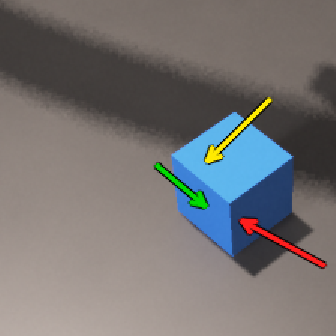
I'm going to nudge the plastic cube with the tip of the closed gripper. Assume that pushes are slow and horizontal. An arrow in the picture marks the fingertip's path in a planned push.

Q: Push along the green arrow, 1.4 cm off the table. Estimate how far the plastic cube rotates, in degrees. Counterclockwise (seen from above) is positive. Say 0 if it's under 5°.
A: 42
